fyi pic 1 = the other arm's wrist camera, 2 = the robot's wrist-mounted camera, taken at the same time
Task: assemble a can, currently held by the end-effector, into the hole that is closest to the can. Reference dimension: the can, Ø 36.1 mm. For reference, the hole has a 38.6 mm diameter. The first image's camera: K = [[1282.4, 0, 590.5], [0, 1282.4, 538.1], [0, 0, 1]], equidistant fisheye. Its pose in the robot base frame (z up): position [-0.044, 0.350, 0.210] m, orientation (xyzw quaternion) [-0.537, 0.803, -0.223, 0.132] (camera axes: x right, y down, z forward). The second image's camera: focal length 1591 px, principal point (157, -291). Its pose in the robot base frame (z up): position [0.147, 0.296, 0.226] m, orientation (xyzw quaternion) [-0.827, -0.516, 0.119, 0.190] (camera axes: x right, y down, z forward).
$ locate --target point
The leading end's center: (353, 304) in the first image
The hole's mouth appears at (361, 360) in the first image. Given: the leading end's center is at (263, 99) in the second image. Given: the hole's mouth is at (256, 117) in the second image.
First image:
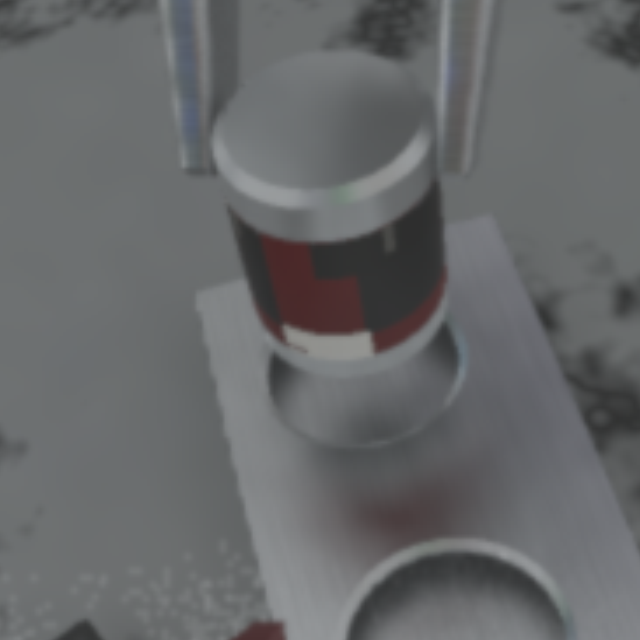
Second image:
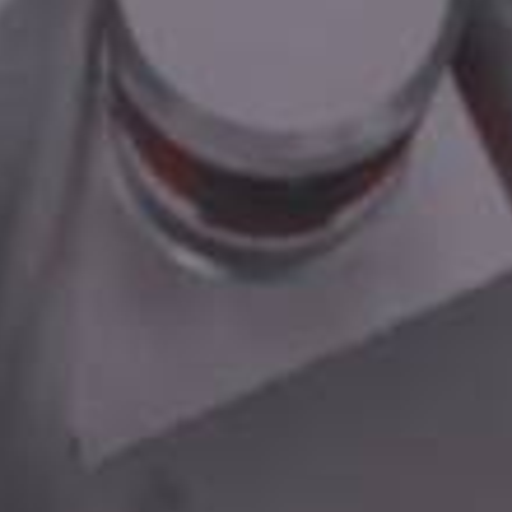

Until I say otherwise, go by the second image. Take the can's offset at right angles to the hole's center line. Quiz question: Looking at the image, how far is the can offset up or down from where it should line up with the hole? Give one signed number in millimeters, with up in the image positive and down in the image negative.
-1 mm
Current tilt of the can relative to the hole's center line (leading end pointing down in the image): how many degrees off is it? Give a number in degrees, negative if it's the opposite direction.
3
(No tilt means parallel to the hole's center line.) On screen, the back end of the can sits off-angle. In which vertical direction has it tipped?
Up
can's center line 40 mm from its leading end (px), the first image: (328, 156)
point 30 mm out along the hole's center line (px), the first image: (342, 257)
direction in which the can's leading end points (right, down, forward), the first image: [-0.05, 0.46, 0.89]
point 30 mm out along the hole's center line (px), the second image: (270, 63)
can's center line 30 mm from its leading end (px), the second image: (273, 25)
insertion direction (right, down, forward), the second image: [0.00, 0.44, 0.90]
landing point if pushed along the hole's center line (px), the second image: (256, 125)
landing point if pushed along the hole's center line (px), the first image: (362, 356)
